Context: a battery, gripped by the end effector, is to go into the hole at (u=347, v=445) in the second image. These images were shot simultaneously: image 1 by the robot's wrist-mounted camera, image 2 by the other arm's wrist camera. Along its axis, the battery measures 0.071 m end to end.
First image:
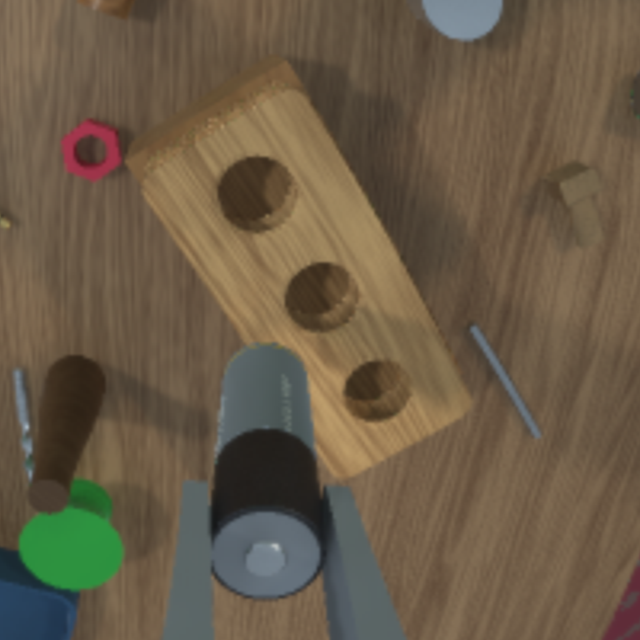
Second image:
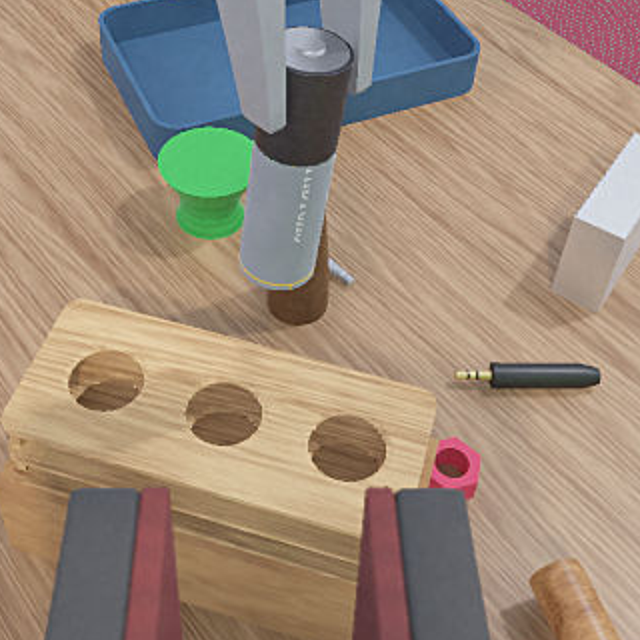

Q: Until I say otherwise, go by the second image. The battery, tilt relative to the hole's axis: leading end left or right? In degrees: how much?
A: Left, 4°
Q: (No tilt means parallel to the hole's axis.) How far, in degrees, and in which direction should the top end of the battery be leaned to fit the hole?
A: 4° to the left
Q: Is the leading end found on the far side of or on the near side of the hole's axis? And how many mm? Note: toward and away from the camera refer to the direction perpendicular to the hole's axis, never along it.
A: Far side, 25.9 mm
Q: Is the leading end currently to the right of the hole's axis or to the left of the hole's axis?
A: Left
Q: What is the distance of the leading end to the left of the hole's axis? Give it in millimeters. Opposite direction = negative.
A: +24.9
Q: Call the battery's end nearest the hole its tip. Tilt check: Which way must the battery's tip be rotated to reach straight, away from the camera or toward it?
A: The tip must be rotated 3° away from the camera.
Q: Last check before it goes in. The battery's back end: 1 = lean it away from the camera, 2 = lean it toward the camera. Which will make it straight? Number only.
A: 2
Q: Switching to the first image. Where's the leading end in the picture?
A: (265, 380)
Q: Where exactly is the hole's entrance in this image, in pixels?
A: (257, 195)
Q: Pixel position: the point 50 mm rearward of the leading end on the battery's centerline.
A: (265, 492)
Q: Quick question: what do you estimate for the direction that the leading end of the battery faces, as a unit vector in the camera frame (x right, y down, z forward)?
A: [0.11, -0.51, 0.85]
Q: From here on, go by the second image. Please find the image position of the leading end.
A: (276, 264)
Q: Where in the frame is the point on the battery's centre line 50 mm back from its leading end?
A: (299, 118)
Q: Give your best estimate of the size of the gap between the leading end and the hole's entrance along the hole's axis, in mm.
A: 45.7 mm
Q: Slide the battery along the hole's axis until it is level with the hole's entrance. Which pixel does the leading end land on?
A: (270, 365)
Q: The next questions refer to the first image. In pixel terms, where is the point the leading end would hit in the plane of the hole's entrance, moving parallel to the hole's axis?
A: (250, 312)
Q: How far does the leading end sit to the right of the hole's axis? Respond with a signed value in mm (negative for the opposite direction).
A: -11.6
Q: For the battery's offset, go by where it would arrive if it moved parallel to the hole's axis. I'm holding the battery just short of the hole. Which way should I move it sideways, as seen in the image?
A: Right.
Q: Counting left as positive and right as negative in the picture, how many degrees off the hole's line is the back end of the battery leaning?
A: 5°
